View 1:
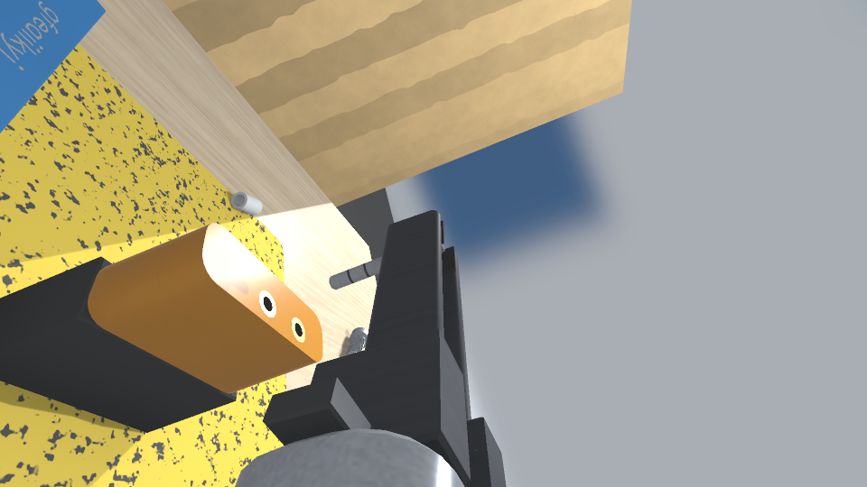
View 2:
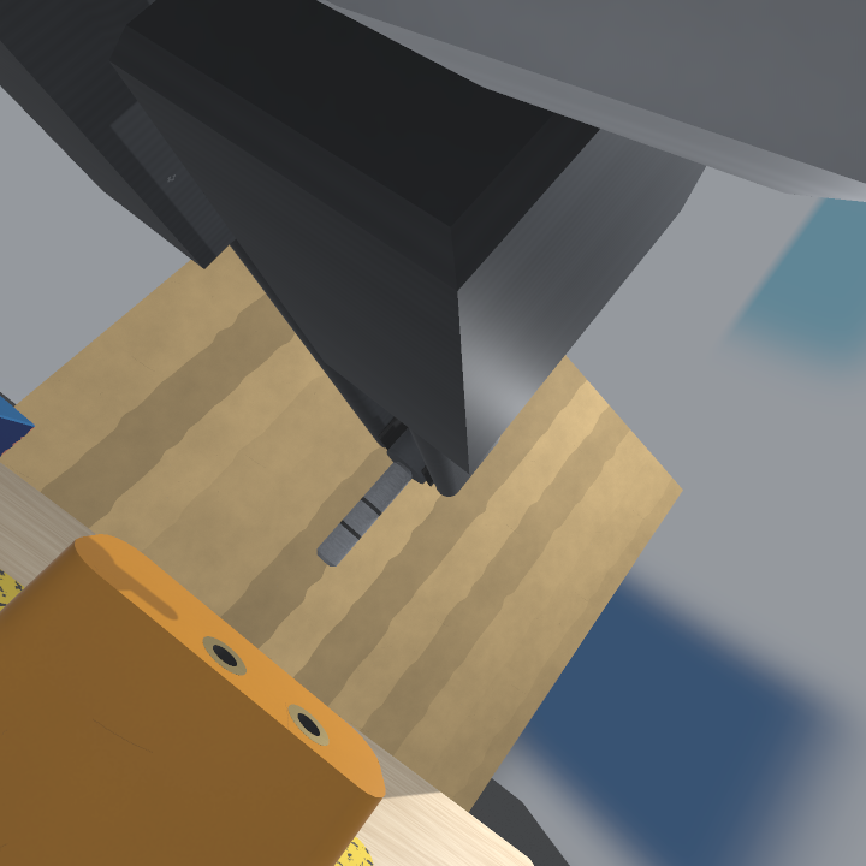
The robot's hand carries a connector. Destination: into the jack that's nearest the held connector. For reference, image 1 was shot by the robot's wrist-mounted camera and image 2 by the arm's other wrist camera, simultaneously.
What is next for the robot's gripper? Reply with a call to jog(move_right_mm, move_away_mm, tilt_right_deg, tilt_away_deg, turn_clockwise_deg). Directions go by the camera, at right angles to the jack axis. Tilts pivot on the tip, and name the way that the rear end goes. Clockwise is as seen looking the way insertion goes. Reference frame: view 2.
jog(-2.7, -0.5, 0, 0, 0)
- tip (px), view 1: (331, 283)
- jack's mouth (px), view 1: (267, 304)
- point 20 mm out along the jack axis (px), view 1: (309, 288)
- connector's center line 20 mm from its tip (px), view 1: (373, 267)
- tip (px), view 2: (323, 560)
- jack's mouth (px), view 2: (224, 655)
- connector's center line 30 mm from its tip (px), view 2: (404, 467)
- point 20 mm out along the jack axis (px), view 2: (288, 583)
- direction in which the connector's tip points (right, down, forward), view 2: [-0.64, 0.73, -0.26]
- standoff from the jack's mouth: 29.1 mm
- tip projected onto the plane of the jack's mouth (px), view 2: (234, 662)
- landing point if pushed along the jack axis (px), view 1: (271, 306)
